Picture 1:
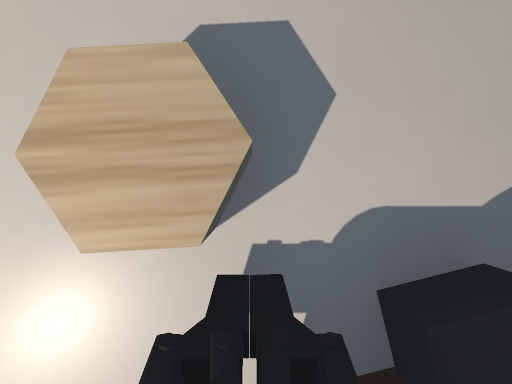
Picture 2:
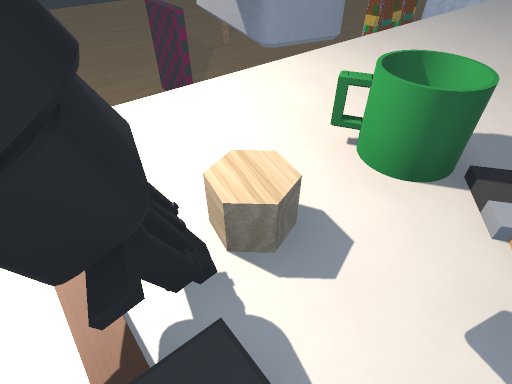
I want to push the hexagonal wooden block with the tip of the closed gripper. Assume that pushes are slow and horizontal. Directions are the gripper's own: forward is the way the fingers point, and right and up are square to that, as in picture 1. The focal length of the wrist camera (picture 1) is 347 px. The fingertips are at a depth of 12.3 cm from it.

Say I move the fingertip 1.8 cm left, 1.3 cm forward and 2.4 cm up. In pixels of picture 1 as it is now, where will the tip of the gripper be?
(197, 211)

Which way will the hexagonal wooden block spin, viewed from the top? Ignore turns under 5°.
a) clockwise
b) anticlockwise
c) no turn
c

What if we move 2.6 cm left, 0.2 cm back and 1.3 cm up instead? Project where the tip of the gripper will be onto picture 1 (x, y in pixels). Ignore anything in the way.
(171, 263)

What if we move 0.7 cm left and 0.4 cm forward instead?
(229, 280)
